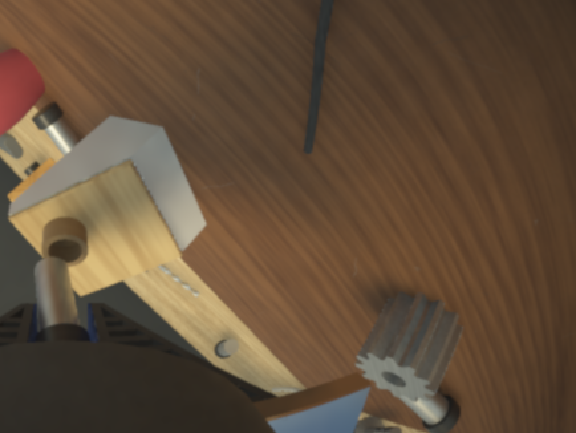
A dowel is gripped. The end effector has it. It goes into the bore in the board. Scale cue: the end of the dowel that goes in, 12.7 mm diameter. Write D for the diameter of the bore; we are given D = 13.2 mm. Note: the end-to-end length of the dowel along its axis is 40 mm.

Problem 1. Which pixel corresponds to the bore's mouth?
(64, 251)

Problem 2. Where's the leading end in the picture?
(51, 269)

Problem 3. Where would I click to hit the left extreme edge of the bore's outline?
(47, 251)

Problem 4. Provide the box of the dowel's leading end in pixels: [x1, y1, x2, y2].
[34, 257, 68, 281]

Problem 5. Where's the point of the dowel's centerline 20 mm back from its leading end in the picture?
(57, 310)

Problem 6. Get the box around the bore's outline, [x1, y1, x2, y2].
[47, 239, 82, 263]

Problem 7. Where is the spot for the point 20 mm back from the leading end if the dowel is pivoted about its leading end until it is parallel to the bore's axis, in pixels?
(50, 314)

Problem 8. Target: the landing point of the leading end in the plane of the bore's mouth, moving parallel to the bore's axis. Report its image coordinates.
(51, 256)

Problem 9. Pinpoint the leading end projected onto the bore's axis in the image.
(65, 265)

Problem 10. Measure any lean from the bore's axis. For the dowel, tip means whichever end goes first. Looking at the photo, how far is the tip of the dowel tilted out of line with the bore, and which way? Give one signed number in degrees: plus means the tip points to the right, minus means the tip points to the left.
-6°

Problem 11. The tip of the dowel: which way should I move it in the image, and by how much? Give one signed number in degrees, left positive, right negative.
-6°

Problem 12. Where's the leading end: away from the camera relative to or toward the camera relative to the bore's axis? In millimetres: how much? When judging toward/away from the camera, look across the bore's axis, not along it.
2.6 mm away

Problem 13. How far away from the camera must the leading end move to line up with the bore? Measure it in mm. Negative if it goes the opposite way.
-2.6

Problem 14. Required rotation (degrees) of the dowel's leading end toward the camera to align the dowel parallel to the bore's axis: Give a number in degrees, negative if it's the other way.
6

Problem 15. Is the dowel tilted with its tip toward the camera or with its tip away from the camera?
It's tilted 6° with its tip away from the camera.
